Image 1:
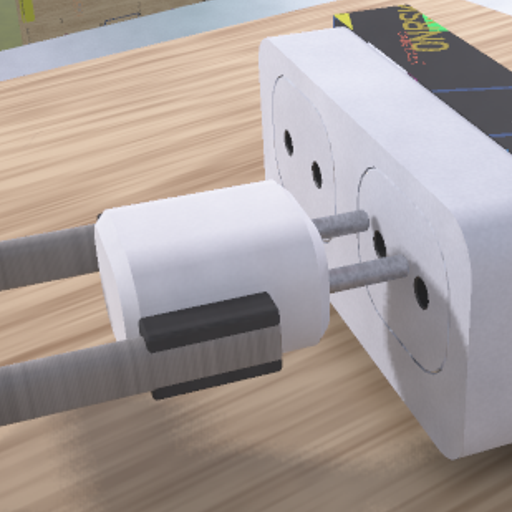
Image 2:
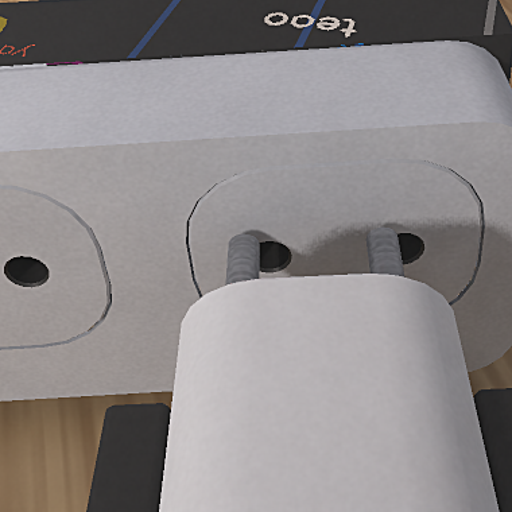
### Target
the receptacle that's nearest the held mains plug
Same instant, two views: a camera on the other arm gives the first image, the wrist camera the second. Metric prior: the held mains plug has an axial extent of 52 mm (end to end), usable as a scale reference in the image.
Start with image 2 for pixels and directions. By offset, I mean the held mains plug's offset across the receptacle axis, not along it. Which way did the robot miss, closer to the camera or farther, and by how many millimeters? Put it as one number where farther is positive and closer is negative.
-5 mm
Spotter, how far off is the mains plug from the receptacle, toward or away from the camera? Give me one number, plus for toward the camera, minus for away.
+5 mm
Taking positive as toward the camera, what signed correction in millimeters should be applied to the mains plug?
-5 mm
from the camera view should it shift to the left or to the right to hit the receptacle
to the right
